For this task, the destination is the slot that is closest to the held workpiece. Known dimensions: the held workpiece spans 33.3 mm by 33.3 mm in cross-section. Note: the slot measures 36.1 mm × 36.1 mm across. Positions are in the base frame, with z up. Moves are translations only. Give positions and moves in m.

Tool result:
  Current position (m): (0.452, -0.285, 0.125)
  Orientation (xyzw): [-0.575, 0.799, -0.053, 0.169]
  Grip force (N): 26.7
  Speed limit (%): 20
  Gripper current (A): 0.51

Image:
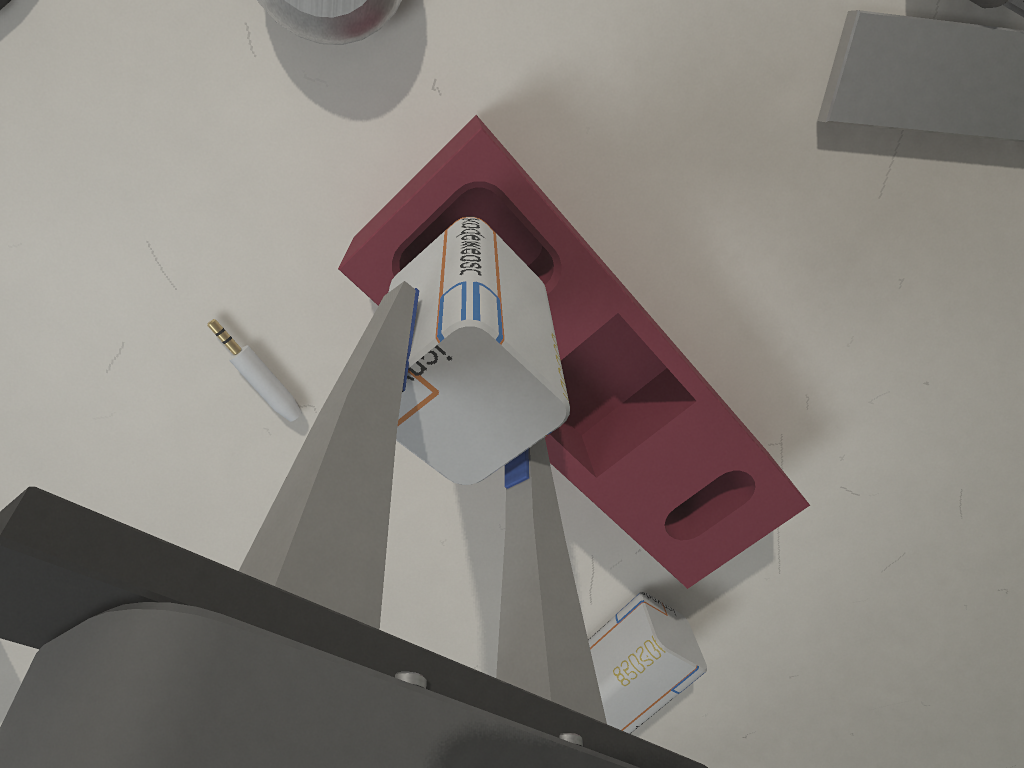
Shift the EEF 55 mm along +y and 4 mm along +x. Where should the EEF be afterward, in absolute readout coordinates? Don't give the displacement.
(0.456, -0.230, 0.125)
